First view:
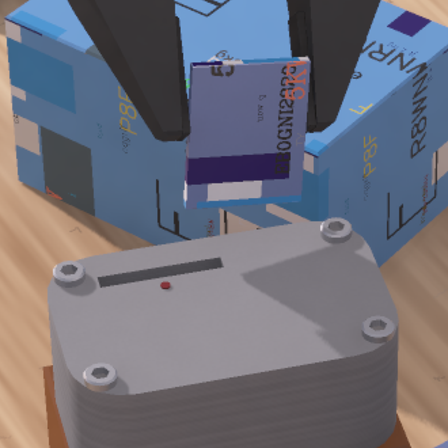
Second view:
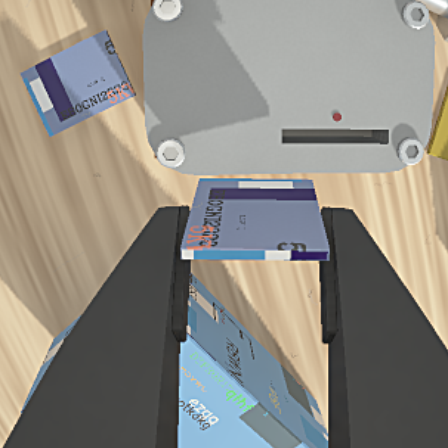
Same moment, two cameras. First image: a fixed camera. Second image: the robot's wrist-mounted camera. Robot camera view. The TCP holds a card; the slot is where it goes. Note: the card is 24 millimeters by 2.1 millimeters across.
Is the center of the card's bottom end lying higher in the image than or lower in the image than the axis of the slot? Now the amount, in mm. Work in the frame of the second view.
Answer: Lower, 9.1 mm

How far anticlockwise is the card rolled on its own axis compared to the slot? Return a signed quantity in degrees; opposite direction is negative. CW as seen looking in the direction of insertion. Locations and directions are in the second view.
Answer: 0

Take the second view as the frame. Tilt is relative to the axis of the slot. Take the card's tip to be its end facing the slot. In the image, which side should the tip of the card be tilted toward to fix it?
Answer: Left

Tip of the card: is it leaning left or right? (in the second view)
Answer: Right.

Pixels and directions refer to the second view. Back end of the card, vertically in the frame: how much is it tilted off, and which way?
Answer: 9°, down
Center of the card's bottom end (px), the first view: (242, 203)
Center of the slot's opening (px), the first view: (160, 272)
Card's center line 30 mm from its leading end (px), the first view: (250, 70)
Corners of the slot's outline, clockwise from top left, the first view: (97, 277), (220, 257), (224, 267), (100, 287)
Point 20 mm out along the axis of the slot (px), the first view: (157, 194)
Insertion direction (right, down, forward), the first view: [-0.04, 0.77, 0.63]
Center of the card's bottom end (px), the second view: (255, 182)
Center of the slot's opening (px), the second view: (336, 136)
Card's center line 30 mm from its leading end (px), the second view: (255, 249)
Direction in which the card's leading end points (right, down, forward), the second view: [0.01, -0.47, 0.88]
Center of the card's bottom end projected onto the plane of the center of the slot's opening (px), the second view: (252, 176)
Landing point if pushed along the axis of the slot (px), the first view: (243, 229)

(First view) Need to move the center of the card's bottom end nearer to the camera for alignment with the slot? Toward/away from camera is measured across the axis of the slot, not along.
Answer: Yes
